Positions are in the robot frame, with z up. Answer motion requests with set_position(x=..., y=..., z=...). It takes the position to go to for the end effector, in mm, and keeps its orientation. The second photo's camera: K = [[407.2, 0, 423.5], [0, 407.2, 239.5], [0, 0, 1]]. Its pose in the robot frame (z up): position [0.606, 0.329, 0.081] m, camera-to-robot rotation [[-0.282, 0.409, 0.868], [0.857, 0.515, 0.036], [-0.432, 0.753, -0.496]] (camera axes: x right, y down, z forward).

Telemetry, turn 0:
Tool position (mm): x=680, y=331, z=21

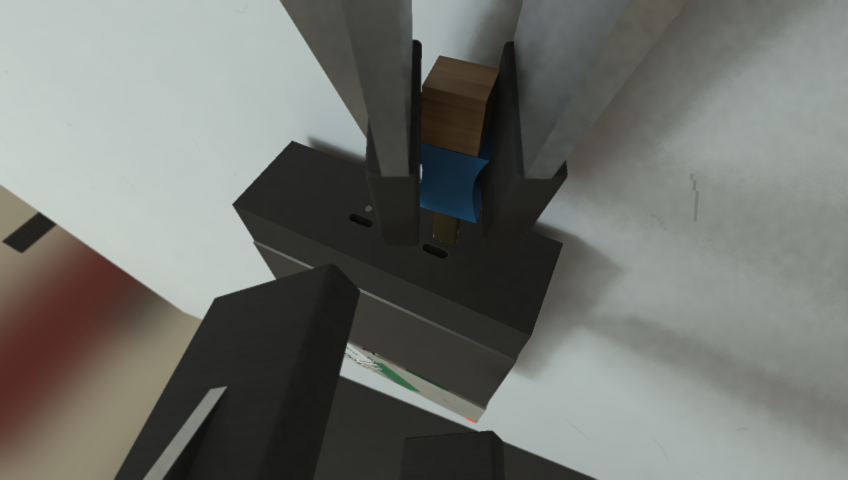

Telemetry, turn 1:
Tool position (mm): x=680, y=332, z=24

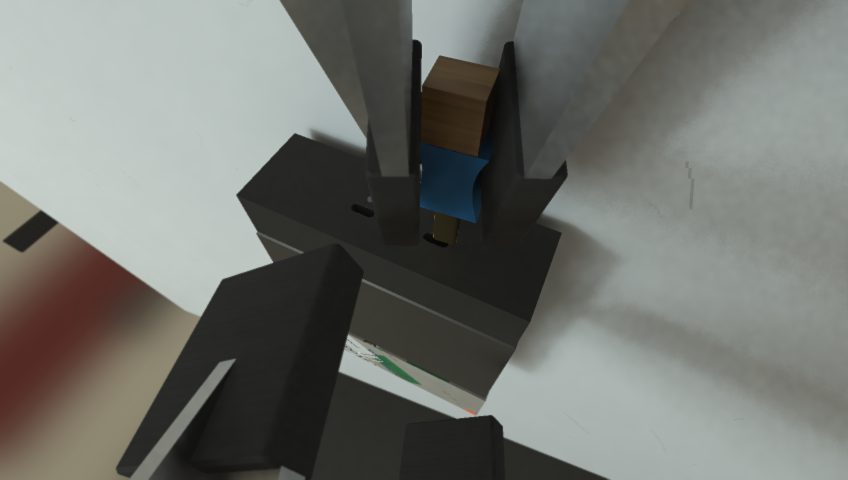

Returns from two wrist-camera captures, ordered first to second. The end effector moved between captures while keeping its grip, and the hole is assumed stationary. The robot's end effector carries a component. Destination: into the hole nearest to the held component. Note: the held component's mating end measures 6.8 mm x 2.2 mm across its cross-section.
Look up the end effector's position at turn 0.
x=680, y=331, z=21

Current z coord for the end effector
24

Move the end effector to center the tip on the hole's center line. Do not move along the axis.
set_position(x=681, y=330, z=24)
